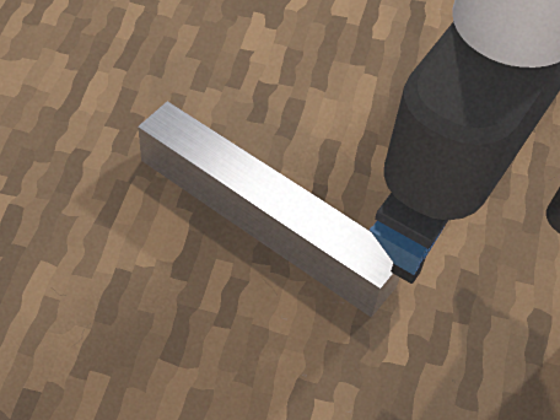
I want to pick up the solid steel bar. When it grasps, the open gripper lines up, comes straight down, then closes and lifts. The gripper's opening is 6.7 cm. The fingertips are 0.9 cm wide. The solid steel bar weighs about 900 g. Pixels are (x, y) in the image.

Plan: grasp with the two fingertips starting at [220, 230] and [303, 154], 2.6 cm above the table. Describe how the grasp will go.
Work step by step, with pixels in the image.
Way in: clear.
The fingers overlap it by 0.4 cm from their tips.
Width at the pads: 2.4 cm
Once gripped, the pads press on it head-on.
Weight: about 900 g
Center of mass: [265, 205], 0.2 cm horizontally from the middle of where it's gripped
The pads can hold that.
Answer: It's held firmly, and lifts cleanly.
